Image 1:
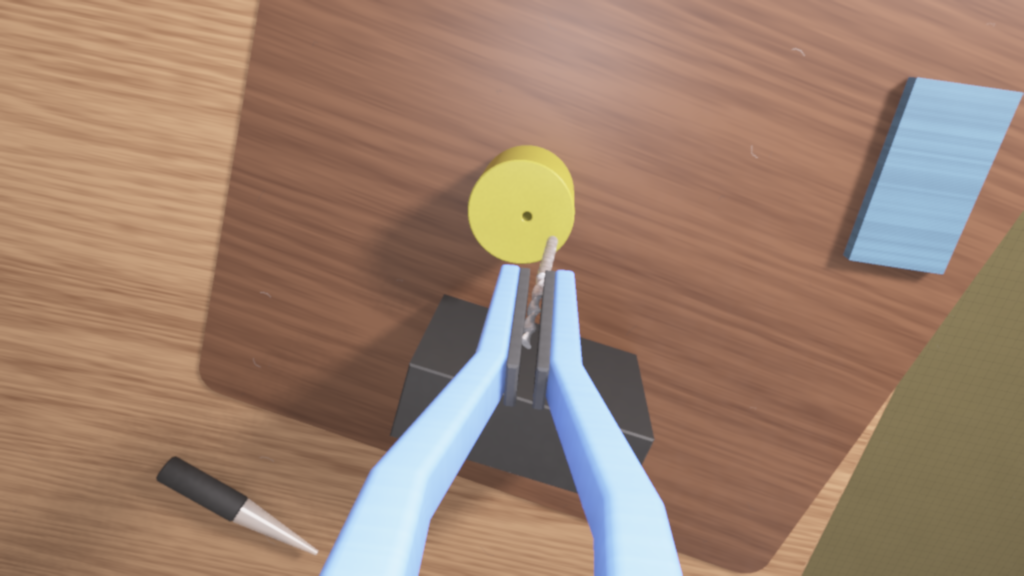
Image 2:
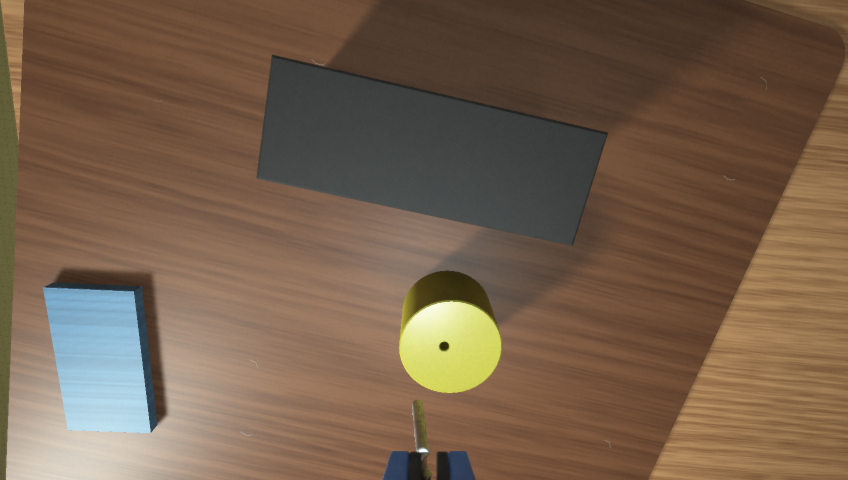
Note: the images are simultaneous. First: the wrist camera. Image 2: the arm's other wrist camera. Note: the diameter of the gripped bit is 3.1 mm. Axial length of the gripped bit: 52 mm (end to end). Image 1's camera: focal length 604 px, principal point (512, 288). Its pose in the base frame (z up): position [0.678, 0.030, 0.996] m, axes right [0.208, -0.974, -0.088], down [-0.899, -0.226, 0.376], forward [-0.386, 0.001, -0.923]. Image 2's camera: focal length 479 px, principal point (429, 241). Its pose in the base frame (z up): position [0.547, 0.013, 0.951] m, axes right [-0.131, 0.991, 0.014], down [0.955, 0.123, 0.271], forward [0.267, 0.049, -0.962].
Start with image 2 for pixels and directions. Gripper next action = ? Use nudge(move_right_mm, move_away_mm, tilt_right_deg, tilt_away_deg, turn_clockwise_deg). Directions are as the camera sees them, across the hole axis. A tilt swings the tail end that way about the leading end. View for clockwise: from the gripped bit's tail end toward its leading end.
nudge(9.0, -1.8, -4, 7, 0)
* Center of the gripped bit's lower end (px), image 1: (552, 240)
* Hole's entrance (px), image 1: (526, 216)
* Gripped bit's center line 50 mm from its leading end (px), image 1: (527, 337)
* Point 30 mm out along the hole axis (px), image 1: (519, 245)
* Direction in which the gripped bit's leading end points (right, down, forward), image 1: [0.16, -0.47, 0.87]
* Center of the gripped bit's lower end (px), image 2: (417, 404)
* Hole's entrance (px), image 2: (444, 346)
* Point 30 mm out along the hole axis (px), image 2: (449, 398)
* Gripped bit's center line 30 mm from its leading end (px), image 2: (425, 471)
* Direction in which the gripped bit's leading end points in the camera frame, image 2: [-0.08, -0.16, 0.98]
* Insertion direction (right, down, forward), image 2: [-0.01, -0.27, 0.96]
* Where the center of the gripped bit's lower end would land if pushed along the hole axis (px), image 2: (418, 352)
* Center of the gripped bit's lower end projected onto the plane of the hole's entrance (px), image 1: (554, 213)
